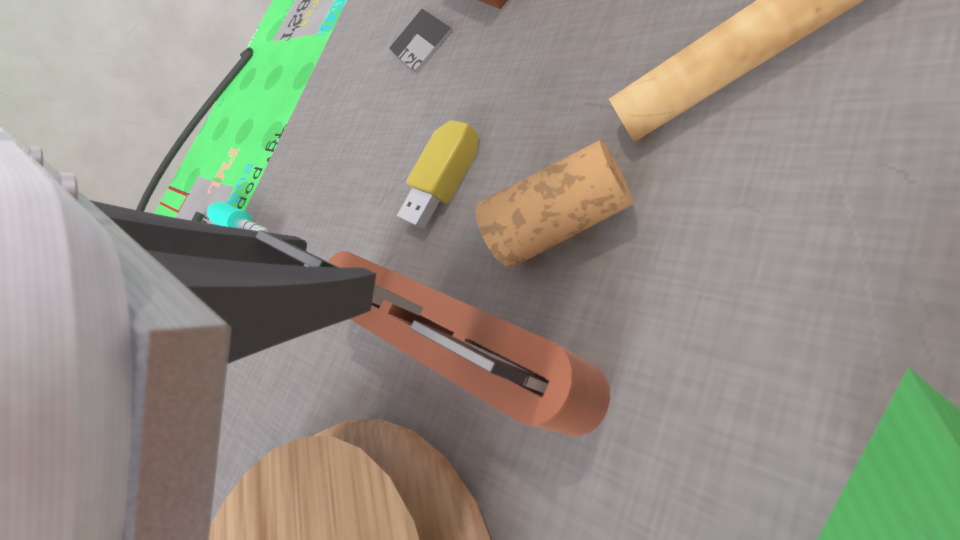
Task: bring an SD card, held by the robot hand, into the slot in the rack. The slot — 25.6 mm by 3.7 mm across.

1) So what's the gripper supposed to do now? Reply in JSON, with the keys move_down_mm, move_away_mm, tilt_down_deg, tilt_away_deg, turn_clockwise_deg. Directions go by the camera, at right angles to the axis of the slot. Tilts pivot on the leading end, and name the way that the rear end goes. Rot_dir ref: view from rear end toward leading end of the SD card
{"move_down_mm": 3.1, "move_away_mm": -1.4, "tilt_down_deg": 0, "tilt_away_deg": 5, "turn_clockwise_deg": 0}
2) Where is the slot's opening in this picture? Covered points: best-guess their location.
[418, 321]
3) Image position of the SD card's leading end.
[389, 295]
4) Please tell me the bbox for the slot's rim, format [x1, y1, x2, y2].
[387, 301, 453, 345]
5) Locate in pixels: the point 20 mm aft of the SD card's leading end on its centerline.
[330, 268]
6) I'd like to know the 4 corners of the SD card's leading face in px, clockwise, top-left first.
[362, 277], [424, 307], [420, 315], [358, 284]
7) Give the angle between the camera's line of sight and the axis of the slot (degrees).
45
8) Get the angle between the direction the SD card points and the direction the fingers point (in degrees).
23
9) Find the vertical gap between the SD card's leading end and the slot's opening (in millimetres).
12
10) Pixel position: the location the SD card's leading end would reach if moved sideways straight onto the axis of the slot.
[387, 308]
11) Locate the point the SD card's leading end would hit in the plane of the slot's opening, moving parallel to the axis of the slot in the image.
[420, 309]
